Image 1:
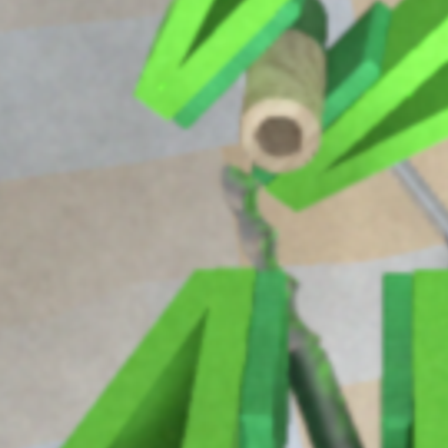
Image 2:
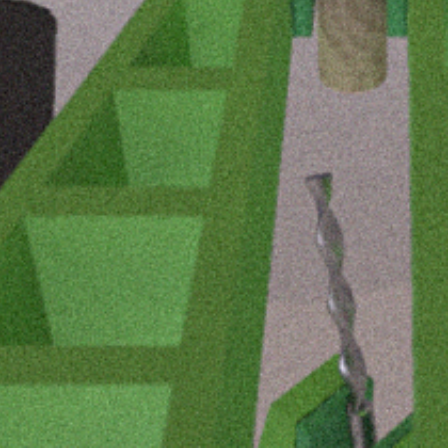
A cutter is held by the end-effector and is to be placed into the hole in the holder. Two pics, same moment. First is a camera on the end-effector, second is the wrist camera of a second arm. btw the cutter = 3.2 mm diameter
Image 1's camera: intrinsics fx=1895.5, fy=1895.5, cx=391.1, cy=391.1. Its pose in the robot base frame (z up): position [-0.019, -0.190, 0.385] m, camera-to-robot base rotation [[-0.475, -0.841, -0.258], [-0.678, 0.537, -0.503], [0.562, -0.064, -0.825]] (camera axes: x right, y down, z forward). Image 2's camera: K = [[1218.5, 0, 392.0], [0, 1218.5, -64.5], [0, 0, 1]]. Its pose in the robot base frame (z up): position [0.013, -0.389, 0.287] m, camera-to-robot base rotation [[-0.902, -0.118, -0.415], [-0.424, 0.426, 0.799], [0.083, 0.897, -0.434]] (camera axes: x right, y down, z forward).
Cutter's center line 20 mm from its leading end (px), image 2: x=346, y=337
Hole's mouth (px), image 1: x=279, y=138
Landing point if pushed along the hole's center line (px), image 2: x=314, y=80
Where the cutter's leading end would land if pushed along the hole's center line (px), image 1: x=247, y=106
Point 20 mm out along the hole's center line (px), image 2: x=355, y=229
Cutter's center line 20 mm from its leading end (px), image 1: x=282, y=298
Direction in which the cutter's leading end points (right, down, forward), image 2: [-0.15, -0.96, -0.24]
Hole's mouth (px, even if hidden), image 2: x=353, y=77
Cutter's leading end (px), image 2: x=318, y=176

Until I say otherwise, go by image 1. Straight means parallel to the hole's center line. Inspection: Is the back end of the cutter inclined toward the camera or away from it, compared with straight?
The back end is inclined 5° toward the camera.

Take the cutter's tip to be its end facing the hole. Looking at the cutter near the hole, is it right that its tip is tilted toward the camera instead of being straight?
No

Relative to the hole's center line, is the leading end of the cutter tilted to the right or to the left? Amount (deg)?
13 degrees left

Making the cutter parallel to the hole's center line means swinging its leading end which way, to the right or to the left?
Right

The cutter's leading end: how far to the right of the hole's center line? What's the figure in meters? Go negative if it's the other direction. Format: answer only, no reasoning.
-0.003

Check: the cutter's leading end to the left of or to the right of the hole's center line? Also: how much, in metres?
0.003 m left
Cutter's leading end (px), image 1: x=237, y=176

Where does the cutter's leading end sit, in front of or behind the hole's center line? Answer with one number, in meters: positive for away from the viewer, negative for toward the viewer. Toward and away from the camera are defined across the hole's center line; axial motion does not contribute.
-0.003

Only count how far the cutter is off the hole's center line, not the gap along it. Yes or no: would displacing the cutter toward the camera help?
No
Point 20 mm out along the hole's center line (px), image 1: x=266, y=259
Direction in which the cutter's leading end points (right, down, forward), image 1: [-0.23, -0.53, 0.81]

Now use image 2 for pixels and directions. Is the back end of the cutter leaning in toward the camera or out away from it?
toward

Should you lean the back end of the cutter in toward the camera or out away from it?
away
